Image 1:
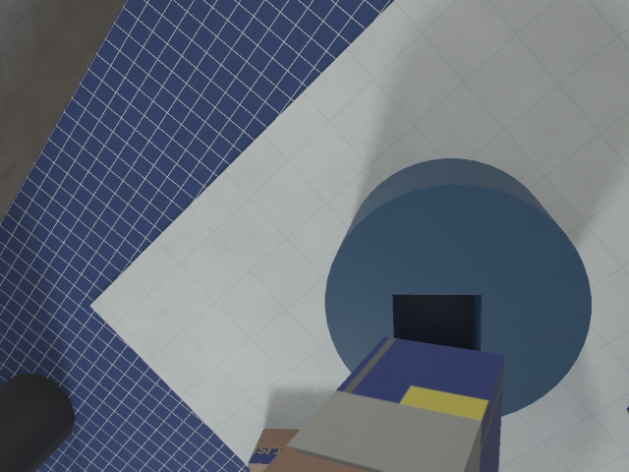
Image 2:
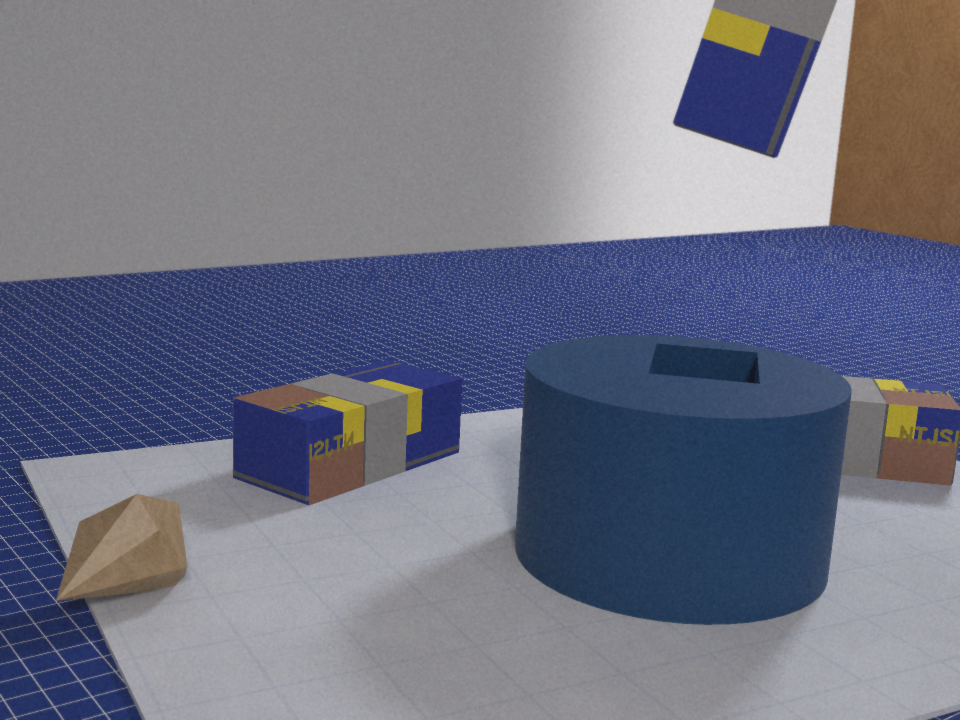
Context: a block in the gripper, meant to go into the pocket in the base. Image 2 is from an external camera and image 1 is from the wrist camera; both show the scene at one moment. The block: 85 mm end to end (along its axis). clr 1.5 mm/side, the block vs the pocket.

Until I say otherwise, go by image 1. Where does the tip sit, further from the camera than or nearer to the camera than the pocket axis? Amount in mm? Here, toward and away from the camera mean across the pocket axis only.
17.9 mm nearer

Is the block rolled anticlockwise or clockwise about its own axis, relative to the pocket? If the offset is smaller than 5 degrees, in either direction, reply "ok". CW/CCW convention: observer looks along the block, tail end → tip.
ok

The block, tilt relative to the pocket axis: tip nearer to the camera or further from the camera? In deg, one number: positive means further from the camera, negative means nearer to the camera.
5

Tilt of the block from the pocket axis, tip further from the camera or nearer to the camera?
Further

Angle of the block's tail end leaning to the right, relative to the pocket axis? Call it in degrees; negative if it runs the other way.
-14

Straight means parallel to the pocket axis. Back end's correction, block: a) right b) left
a
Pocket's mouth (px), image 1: [436, 344]
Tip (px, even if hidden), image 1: [440, 413]
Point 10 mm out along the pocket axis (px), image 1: [437, 356]
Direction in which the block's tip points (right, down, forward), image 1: [0.44, -0.21, 0.87]
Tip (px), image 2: [726, 133]
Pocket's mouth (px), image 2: [705, 362]
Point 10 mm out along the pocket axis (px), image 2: [708, 332]
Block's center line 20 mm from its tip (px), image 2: [750, 66]
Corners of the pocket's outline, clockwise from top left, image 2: [656, 343], [757, 352], [759, 383], [648, 373]
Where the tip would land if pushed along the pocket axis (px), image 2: [703, 375]
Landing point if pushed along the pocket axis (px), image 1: [436, 302]
